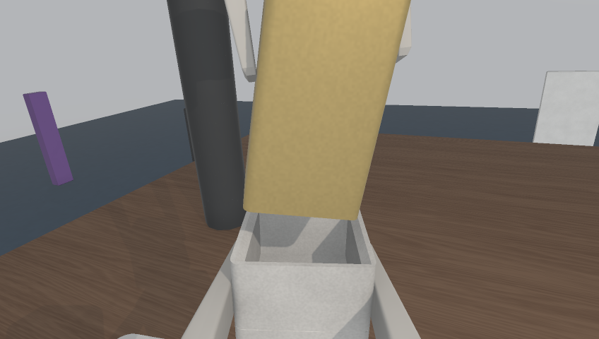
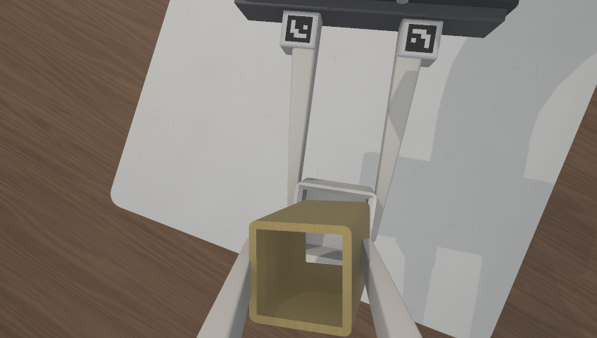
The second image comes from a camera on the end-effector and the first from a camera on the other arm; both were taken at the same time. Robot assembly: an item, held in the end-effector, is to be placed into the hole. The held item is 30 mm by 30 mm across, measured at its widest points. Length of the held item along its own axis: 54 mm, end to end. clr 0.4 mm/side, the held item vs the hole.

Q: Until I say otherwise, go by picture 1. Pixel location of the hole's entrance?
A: (303, 227)
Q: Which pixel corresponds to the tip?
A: (296, 190)
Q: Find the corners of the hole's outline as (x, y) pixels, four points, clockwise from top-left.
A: (259, 203), (348, 205), (362, 259), (243, 256)
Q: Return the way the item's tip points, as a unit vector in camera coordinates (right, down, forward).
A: [-0.15, 0.92, 0.35]
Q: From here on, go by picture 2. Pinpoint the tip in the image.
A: (334, 235)
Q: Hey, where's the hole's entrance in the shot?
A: (330, 227)
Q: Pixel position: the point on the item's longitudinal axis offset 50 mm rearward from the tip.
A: (301, 272)
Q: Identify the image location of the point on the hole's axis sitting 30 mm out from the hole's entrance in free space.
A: (326, 244)
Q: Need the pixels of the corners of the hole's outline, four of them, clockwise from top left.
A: (302, 189), (368, 199), (359, 265), (294, 253)
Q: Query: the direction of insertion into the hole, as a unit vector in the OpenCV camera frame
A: [0.16, -0.04, 0.99]
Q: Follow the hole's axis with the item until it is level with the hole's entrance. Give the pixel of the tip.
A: (335, 229)
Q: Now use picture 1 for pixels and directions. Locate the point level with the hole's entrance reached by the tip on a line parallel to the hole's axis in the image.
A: (295, 226)
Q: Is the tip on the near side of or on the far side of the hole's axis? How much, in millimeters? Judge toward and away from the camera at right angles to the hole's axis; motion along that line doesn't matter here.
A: Far side, 0.7 mm
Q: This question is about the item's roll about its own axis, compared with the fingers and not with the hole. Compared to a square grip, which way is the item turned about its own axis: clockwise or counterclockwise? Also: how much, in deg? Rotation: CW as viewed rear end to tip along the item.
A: 0 degrees
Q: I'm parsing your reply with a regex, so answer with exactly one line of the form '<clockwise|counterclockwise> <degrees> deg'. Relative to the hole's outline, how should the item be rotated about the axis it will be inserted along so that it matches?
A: clockwise 8 deg
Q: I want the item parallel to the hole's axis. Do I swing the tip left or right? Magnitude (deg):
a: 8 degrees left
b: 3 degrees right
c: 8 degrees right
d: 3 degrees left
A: c
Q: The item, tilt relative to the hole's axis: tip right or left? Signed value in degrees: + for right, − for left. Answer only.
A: -8
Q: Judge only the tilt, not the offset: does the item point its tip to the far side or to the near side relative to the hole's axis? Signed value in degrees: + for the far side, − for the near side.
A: 0
